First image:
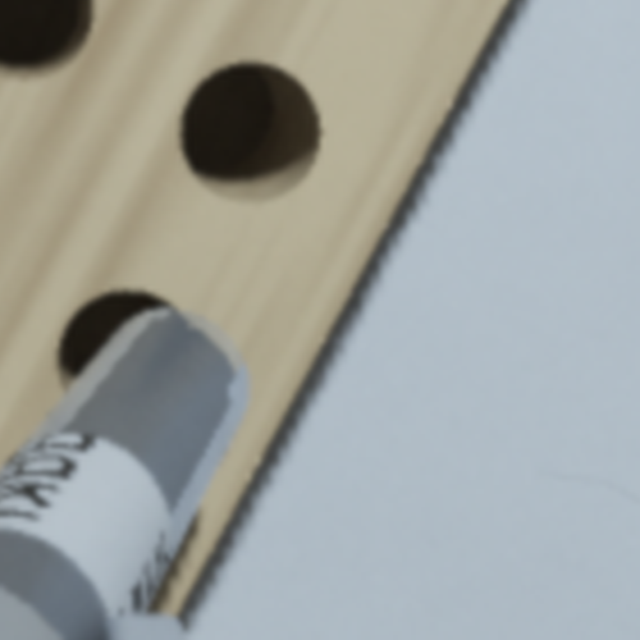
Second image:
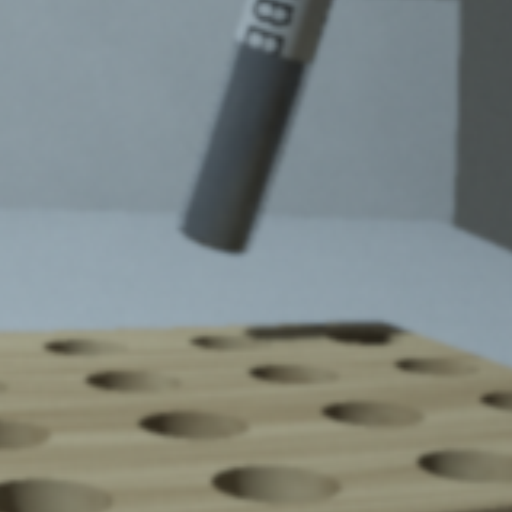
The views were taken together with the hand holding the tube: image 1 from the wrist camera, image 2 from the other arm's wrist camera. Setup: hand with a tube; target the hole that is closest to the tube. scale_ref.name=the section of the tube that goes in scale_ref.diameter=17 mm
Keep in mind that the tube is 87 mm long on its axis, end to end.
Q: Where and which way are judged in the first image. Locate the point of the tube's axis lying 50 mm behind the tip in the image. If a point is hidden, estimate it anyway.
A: (56, 559)
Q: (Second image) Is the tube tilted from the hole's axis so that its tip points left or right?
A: Left
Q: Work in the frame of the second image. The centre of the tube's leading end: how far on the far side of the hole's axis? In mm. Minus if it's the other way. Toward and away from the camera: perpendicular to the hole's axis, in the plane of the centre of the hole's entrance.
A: 0.4
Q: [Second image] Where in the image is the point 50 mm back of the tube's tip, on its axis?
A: (284, 17)
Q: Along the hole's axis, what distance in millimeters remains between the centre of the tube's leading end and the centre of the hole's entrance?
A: 22.0 mm
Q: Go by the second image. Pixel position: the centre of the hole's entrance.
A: (230, 342)
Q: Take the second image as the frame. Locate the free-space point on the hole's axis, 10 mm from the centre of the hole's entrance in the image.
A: (232, 297)
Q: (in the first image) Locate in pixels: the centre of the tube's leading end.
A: (176, 379)
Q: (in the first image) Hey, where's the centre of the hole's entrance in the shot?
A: (128, 360)
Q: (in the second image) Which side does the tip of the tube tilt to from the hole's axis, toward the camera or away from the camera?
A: Away
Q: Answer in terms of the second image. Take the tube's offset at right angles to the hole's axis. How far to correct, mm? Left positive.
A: -4.7 mm
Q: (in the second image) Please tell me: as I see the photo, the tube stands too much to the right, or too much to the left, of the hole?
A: Too much to the left
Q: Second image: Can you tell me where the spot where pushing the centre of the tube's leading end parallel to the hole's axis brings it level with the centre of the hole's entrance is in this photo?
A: (208, 341)
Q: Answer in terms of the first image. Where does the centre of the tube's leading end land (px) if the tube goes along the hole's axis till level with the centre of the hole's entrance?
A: (159, 338)
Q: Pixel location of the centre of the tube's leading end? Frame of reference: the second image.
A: (212, 240)
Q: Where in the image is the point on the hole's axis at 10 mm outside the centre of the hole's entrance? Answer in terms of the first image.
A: (134, 378)
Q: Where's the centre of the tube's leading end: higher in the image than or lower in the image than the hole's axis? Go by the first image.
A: Higher
